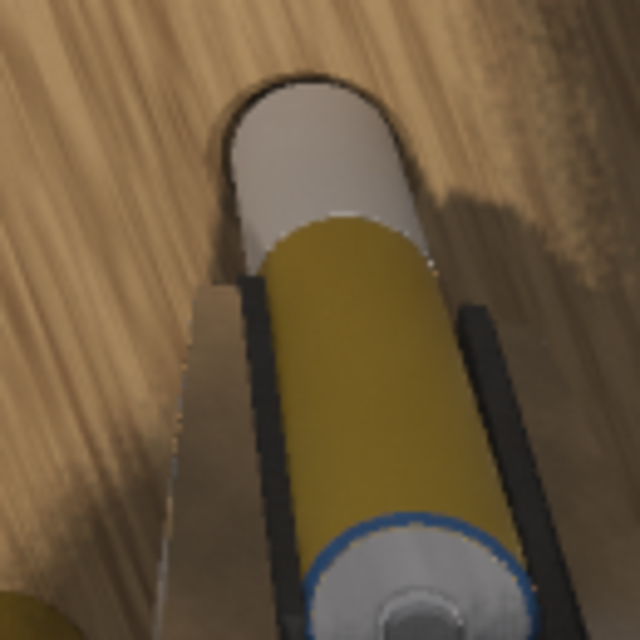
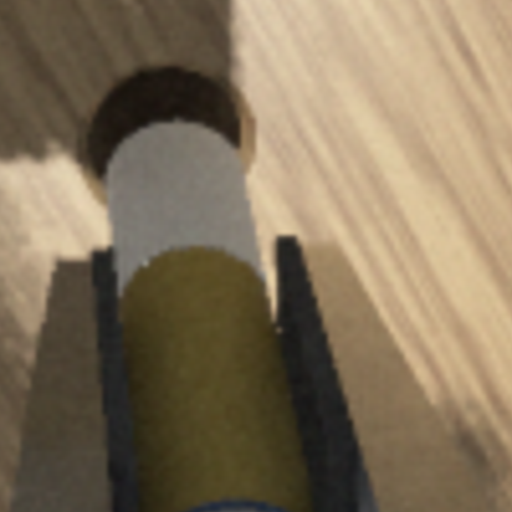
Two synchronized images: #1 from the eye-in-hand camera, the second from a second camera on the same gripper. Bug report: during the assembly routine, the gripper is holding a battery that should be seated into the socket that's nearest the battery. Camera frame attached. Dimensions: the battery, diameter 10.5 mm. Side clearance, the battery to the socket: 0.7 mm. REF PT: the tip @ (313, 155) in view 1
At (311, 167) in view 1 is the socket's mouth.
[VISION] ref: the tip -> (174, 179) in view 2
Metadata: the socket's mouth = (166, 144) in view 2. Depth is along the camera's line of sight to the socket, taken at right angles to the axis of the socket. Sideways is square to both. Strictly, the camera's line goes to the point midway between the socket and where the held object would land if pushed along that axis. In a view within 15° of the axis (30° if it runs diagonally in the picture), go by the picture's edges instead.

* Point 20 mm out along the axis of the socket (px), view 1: (308, 351)
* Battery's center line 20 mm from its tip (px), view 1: (351, 324)
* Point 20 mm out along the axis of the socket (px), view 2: (219, 271)
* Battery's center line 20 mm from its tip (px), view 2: (197, 332)
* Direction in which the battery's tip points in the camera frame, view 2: [0.04, -0.42, 0.91]
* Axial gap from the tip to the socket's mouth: 2 mm
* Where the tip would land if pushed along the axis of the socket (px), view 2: (169, 167)
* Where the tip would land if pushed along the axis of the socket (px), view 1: (313, 140)

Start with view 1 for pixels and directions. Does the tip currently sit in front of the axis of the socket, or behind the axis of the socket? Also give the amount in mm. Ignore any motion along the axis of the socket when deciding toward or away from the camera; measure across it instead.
2 mm in front

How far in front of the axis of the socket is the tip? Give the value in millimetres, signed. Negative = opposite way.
+2

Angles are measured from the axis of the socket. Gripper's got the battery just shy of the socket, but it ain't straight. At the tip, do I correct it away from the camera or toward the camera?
Toward

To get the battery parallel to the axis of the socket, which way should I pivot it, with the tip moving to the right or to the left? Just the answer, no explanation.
Right

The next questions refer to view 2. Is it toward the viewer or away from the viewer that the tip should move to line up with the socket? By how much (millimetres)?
2 mm toward

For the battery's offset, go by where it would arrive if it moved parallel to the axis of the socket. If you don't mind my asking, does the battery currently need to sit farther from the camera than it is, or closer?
closer
